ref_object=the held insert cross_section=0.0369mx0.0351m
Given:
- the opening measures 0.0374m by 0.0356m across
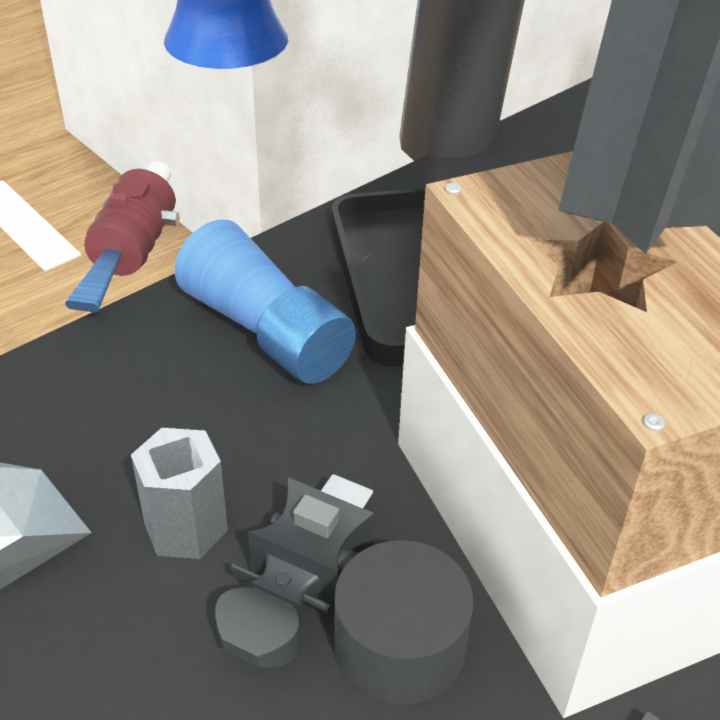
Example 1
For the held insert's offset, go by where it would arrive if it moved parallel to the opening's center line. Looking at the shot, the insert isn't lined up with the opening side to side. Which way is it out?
Right
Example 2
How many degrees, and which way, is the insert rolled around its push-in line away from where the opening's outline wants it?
26° clockwise.
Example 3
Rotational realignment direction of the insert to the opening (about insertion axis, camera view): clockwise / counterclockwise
counterclockwise
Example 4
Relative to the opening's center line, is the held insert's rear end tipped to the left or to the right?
right
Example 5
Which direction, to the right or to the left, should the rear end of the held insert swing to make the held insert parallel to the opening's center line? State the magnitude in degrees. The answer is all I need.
left, 3 degrees
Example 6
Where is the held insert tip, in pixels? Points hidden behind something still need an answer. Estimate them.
[632, 206]
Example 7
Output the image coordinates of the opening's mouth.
[601, 264]
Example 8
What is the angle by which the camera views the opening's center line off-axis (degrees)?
53 degrees
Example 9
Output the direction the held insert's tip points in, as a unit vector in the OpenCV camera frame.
[-0.07, 0.71, 0.70]
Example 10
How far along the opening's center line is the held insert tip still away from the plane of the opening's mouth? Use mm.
18.2 mm
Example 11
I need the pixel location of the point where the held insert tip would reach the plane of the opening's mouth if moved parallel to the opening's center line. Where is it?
[618, 266]
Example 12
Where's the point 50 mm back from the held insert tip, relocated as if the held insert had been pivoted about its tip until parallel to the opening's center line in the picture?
[681, 2]
